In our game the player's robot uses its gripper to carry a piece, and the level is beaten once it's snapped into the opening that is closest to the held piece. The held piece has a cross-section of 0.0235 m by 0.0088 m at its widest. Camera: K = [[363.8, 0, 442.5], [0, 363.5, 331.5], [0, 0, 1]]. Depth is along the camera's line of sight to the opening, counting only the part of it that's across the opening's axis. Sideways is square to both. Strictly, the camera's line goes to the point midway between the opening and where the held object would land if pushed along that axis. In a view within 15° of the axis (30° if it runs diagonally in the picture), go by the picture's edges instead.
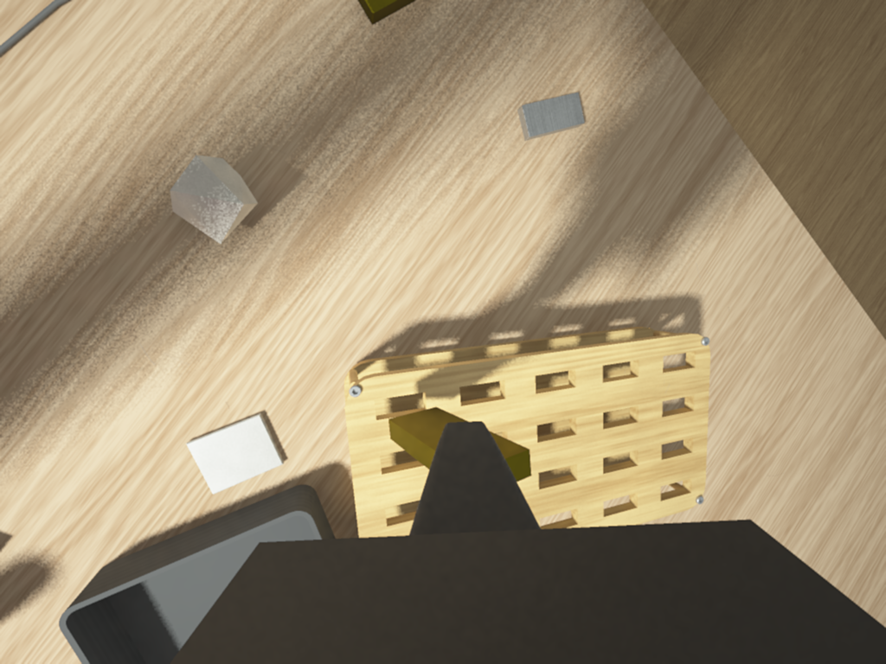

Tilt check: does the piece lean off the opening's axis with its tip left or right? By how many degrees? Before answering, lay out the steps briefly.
Tip at (413,421)
20 mm back along its center line: (435,434)
If it were straight, that would be at (423,440)
The difference has a component of 12.9 px right
At about 2.58 px/mm, that's 12.9 / 2.58 = 5.0 mm
Its back end leans asin(5.0 / 20) = 14° that way, so its tip points left
Answer: Left, 14 degrees
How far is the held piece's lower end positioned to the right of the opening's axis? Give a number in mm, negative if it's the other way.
+1.6
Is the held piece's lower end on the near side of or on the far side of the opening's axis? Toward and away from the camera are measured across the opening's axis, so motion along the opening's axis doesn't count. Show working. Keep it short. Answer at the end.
Tip at (413,421), opening at (401,406)
Gap along the axis ≈ 16.1 mm
Pushed straight in, it lands at (407,410)
Its miss has a component of 6.5 px to the far side
Scale that way ≈ 1.94 px/mm
Offset = 6.5 / 1.94 = 3.4 mm
Answer: Far side
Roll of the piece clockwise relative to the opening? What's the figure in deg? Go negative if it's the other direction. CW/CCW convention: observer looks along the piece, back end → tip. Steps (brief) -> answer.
Across its tip, its midline runs from (412,413) to (414,430)
Matched to the opening, that would run from (412,413) to (414,430)
So it's rolled about 0°
Answer: 0
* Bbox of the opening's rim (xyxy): [374, 392, 427, 420]
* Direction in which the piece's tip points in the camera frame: [-0.50, -0.04, 0.87]
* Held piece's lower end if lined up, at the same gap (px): (407,417)
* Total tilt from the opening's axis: 15 degrees
